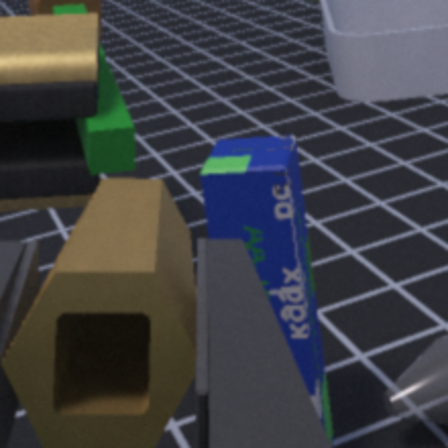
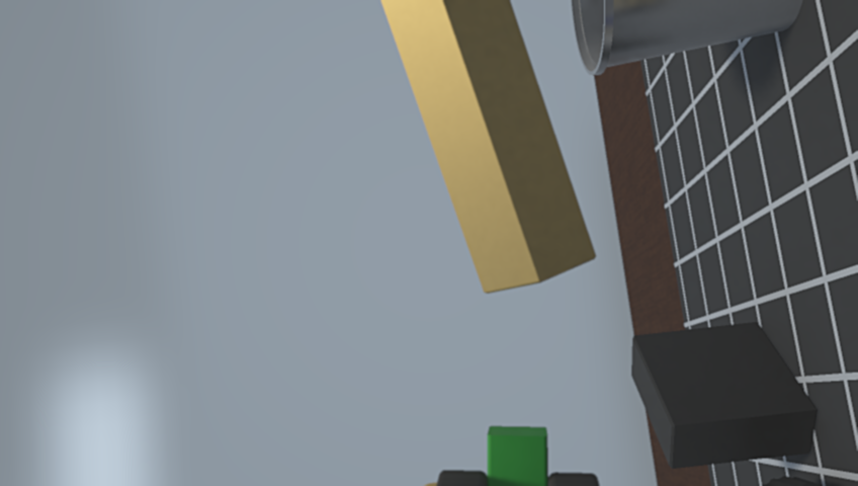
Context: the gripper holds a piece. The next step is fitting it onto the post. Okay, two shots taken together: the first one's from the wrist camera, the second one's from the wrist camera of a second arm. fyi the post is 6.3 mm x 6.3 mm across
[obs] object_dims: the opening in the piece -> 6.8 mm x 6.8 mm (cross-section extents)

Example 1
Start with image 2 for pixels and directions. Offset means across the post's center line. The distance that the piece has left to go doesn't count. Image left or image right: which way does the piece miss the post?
Image right
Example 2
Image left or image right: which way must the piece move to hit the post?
Image left
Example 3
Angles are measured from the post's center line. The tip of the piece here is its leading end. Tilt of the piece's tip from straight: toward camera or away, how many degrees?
Away, 11.6°
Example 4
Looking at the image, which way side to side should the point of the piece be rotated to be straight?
Left
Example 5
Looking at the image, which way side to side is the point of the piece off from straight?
Right
